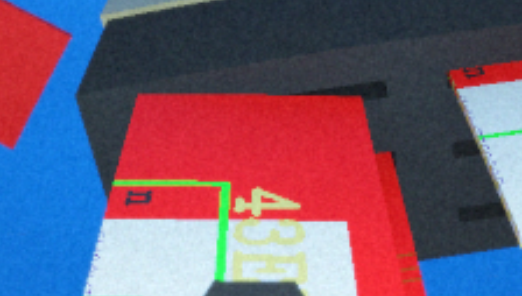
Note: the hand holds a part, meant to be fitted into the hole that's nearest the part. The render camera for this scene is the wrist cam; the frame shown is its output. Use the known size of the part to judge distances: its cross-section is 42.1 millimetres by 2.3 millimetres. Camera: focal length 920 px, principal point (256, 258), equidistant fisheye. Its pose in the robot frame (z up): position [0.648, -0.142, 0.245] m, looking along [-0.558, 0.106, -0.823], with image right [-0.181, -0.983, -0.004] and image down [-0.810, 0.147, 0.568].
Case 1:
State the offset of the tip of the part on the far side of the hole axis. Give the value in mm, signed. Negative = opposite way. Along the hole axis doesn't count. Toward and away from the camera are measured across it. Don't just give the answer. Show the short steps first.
Tip at (249, 99), hole at (274, 106)
Gap along the axis ≈ 2.3 mm
Pushed straight in, it lands at (249, 94)
Its miss has a component of 11.2 px nearer to the camera
Scale that way ≈ 4.73 px/mm
Offset = 11.2 / 4.73 = 2.4 mm
Final answer: -2.4
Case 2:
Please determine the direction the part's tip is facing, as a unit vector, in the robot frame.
[0.00, 0.00, -1.00]
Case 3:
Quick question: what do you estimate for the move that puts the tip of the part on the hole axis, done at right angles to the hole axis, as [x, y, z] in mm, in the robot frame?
[-3.2, -4.2, 0.0]
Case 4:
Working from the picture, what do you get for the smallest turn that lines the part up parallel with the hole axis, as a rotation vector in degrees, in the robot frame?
[0, 0, 0]
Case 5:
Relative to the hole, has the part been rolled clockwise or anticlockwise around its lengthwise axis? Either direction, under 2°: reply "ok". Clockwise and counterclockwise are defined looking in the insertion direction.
clockwise
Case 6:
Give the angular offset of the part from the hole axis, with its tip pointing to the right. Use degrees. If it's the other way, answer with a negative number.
0
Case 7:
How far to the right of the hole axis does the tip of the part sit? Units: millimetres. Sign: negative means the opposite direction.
-4.7
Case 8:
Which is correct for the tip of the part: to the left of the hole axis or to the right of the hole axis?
left
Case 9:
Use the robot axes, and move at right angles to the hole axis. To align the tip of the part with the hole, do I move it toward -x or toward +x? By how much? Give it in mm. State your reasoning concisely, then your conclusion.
Move to the right ≈ 4.7 mm, along [-0.18, -0.98, 0.00]
Move further from the camera ≈ 2.4 mm, along [-0.98, 0.18, 0.00]
x: 4.7 × -0.18 + 2.4 × -0.98 = -3.2 mm
Final answer: -x, 3.2 mm
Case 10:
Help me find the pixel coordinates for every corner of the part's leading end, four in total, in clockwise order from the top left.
(138, 94), (361, 96), (360, 107), (138, 105)
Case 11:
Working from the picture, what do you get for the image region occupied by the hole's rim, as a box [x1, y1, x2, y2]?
[161, 79, 387, 133]
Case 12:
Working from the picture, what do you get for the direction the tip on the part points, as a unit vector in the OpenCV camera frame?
[0.00, -0.57, 0.82]
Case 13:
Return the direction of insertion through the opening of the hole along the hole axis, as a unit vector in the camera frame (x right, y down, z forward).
[0.00, -0.57, 0.82]
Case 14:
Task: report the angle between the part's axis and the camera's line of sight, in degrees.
25°
